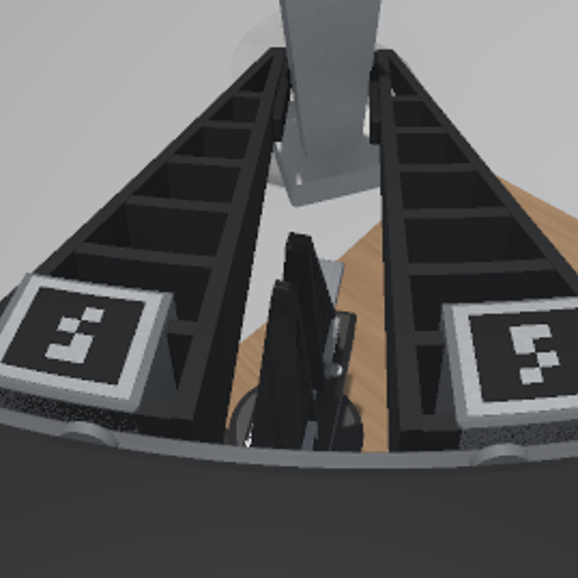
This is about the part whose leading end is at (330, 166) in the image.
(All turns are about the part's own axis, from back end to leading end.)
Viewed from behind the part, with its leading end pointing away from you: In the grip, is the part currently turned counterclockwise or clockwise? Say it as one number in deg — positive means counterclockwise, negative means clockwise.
19
